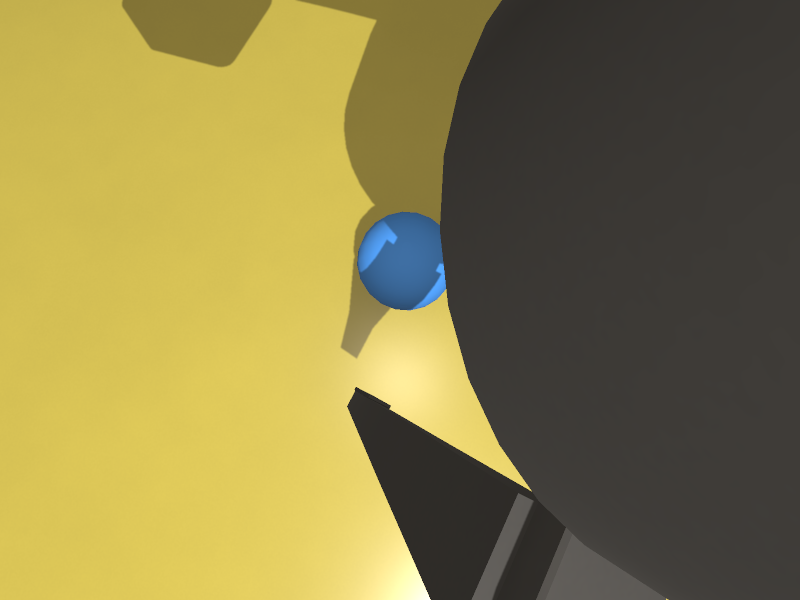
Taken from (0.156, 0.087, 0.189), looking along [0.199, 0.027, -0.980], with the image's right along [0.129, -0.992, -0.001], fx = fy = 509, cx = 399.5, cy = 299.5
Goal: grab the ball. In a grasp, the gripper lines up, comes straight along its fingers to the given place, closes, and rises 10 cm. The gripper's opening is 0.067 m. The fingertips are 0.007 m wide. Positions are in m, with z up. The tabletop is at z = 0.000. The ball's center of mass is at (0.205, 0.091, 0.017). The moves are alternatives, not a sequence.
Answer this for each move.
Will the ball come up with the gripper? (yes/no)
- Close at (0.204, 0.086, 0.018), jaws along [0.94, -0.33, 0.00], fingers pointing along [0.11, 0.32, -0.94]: yes
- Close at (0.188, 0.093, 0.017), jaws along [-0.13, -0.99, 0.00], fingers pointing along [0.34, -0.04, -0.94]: no
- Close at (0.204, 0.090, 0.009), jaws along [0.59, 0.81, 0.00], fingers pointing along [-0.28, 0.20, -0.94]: yes
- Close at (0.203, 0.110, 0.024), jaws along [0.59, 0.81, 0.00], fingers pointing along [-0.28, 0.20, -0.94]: no
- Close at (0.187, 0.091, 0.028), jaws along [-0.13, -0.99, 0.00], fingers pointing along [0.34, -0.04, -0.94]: no
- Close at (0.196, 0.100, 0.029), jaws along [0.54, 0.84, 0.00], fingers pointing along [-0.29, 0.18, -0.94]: no
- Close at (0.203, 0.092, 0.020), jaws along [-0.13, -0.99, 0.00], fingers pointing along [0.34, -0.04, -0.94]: yes
